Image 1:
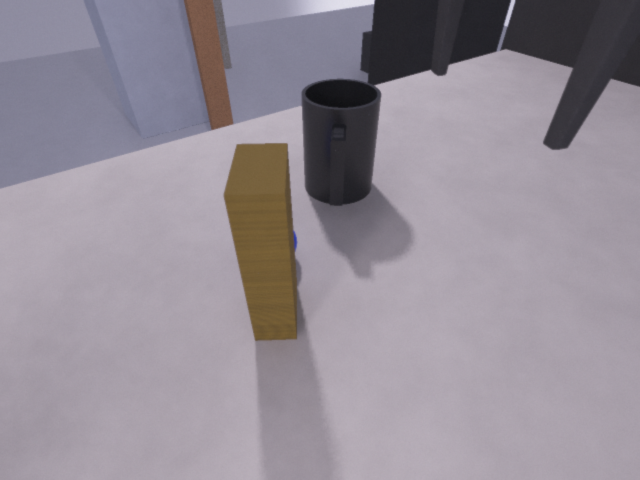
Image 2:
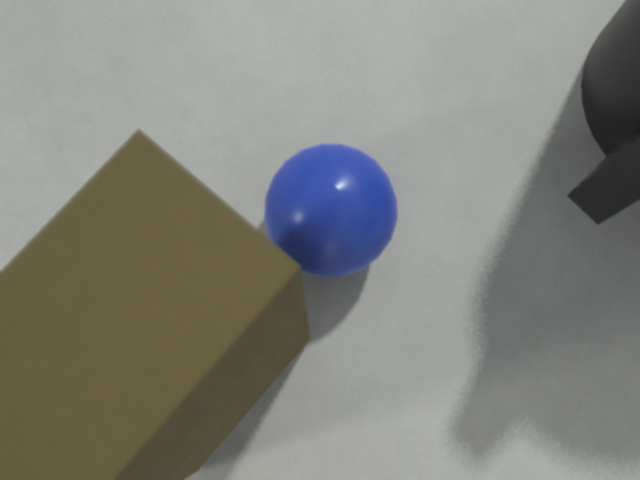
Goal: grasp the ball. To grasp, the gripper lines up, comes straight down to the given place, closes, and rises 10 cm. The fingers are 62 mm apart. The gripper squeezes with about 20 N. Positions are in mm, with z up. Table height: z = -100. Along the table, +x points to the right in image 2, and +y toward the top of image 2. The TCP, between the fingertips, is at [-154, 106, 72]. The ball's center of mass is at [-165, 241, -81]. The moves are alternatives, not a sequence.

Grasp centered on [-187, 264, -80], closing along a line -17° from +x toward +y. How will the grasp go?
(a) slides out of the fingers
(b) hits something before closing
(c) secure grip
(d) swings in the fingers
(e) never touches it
b

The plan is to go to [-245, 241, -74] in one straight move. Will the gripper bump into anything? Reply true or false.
true

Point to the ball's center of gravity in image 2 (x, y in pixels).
[330, 210]

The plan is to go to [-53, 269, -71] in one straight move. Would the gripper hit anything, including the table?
Yes

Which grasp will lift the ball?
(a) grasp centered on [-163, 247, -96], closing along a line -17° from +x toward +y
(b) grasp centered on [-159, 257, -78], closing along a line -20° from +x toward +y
(a)

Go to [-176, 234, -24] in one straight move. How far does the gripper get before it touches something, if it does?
About 133 mm
